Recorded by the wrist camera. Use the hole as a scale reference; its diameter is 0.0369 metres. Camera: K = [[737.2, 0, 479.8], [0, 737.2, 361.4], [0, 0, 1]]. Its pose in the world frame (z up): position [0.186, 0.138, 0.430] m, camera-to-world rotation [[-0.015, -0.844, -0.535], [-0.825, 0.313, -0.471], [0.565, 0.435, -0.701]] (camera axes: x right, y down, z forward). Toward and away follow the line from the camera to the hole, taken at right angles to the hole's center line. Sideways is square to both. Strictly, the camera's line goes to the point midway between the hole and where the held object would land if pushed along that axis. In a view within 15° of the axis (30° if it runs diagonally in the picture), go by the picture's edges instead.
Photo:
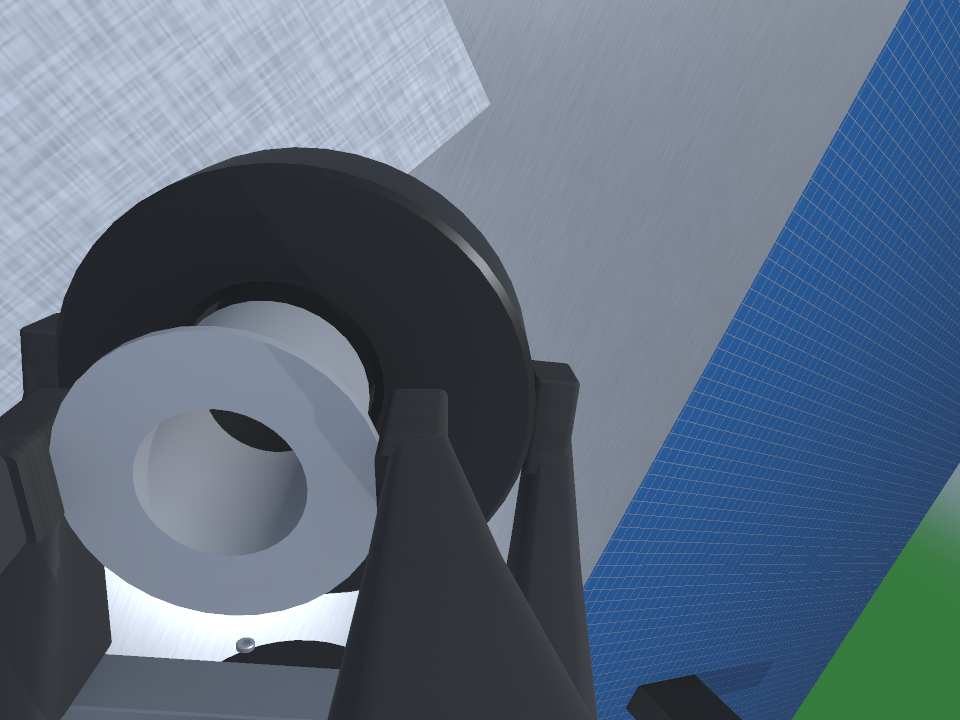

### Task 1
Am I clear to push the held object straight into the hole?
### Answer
Yes. It's lined up and straight, so push it straight in.

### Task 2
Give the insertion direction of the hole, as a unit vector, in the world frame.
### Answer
[-0.16, -0.54, -0.83]

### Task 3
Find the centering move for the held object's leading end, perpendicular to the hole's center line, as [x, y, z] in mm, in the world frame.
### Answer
[0.2, 0.0, 0.0]
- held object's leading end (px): (272, 392)
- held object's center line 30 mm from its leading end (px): (223, 480)
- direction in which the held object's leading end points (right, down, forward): [-0.02, -0.40, 0.92]
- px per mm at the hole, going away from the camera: 4.7
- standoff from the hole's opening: 3.1 mm
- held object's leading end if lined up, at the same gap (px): (271, 391)
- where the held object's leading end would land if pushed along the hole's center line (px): (276, 385)
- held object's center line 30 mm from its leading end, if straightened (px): (223, 480)
